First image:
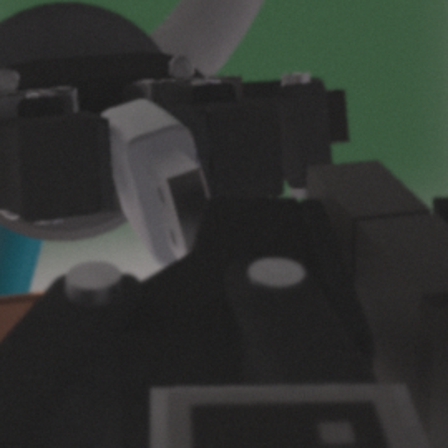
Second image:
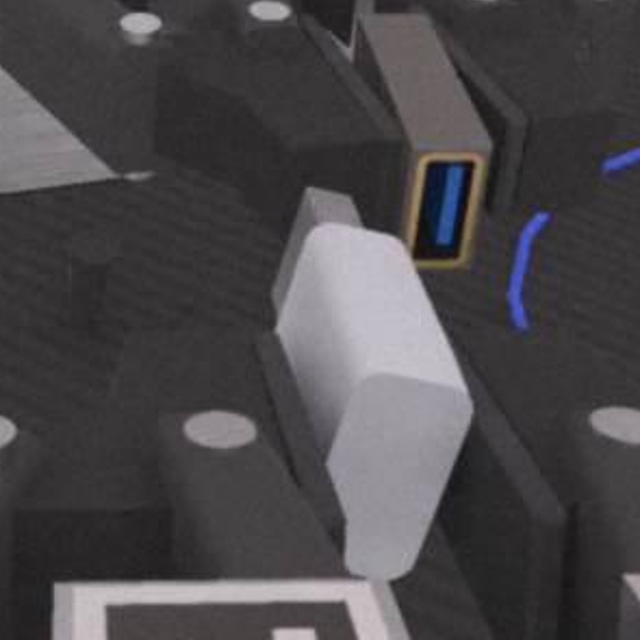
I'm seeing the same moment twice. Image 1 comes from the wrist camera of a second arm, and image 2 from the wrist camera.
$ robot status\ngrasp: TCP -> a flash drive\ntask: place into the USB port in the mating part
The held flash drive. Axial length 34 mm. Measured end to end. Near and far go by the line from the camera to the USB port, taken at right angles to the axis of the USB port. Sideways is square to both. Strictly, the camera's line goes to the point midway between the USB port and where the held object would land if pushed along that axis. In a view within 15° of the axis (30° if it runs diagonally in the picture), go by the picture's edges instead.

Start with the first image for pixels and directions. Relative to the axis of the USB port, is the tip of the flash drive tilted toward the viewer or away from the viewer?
Toward
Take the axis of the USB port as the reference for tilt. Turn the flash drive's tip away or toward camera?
away
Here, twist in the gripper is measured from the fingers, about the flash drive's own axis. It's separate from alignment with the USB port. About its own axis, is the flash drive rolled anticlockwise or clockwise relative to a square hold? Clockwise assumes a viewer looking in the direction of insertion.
Clockwise
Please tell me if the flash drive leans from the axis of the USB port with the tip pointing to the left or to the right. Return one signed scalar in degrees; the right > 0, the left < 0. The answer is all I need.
6
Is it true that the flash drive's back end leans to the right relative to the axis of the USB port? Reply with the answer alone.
No
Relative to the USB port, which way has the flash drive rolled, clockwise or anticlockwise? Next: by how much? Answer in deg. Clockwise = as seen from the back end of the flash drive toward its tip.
13° clockwise
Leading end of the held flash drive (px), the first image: [197, 223]
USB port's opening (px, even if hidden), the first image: [339, 228]
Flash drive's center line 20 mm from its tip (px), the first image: [159, 181]
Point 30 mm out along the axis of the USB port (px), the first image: [259, 131]
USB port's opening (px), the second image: [442, 211]
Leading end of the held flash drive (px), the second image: [310, 245]
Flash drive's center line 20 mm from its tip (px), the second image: [348, 366]
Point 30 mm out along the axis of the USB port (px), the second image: [537, 438]
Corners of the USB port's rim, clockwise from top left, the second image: [426, 159], [476, 159], [458, 260], [410, 260]
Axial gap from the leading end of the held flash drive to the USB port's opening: 6.5 mm
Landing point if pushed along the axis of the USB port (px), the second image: [300, 204]
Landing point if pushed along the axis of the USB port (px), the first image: [211, 250]
